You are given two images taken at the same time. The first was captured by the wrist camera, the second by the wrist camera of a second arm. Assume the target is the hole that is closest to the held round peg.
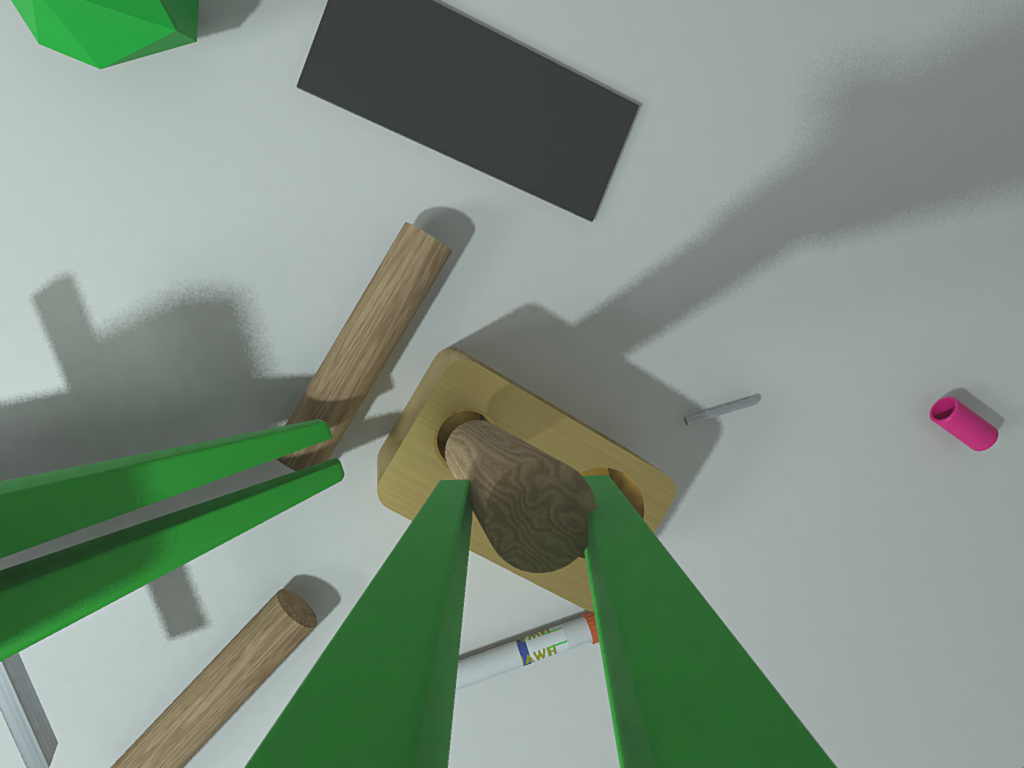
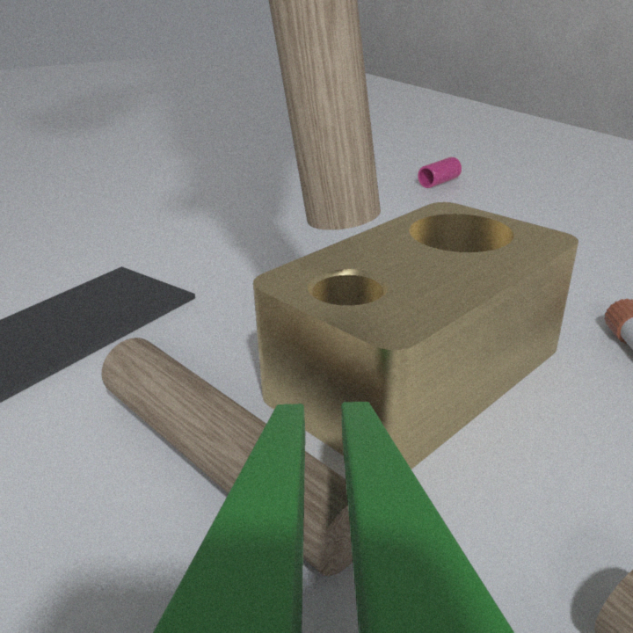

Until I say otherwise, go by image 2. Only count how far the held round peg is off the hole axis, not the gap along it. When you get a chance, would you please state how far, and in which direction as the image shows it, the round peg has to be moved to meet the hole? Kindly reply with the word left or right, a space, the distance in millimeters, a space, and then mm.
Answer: right 1.2 mm
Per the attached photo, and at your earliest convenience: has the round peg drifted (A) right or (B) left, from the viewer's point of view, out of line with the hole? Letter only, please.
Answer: B
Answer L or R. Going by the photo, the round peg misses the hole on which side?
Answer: L
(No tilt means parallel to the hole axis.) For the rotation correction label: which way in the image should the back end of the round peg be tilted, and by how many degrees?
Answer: Right, 8°
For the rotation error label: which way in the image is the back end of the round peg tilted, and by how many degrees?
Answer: Left, 8°
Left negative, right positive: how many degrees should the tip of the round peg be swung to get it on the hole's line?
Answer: -8°
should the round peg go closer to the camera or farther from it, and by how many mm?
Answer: closer to the camera, 0.9 mm
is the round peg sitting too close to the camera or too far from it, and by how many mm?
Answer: too far from the camera, 0.9 mm
